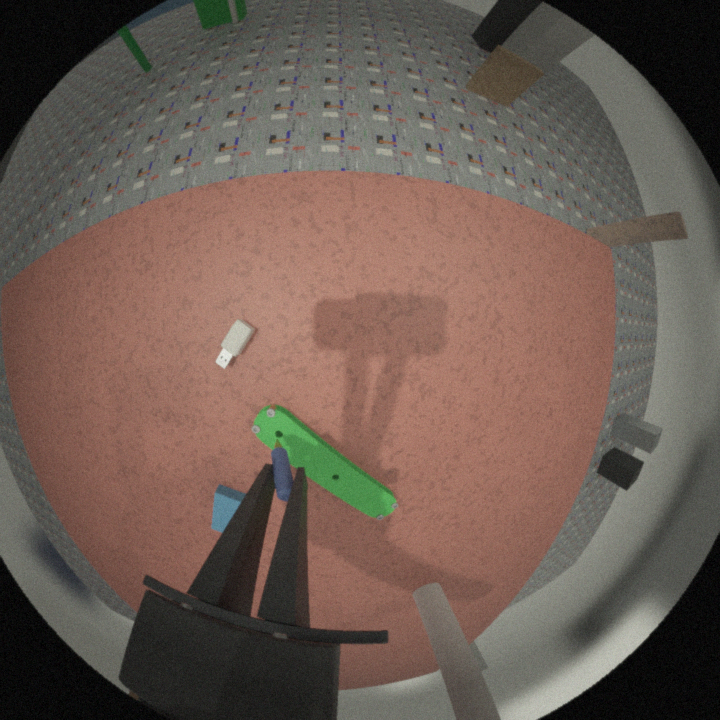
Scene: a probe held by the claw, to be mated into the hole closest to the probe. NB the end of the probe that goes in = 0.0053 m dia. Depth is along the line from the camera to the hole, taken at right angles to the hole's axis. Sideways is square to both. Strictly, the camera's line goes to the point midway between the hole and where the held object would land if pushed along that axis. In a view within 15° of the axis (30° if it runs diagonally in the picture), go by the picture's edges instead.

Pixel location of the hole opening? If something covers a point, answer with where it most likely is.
(278, 434)
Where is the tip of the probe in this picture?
(277, 439)
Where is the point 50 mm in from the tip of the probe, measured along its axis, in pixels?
(287, 497)
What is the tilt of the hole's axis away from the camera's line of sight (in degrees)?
28°
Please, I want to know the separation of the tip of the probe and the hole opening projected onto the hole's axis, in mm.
7.8 mm
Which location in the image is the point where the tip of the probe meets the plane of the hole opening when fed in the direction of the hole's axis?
(278, 434)
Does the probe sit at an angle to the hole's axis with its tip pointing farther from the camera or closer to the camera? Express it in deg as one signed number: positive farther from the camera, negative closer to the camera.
-7
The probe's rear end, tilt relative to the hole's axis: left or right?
right
